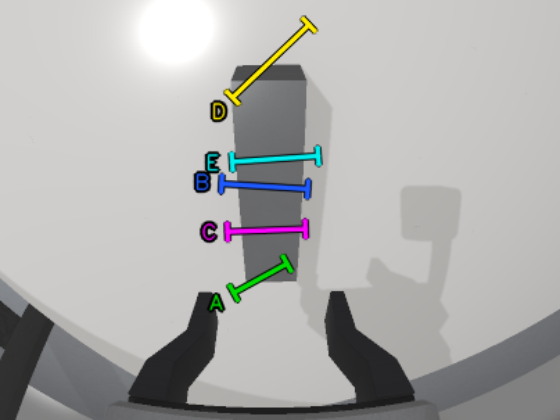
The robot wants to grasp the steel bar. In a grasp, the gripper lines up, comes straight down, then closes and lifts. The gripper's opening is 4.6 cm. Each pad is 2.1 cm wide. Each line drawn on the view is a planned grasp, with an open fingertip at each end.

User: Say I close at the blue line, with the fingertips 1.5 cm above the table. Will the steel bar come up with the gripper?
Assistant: Yes
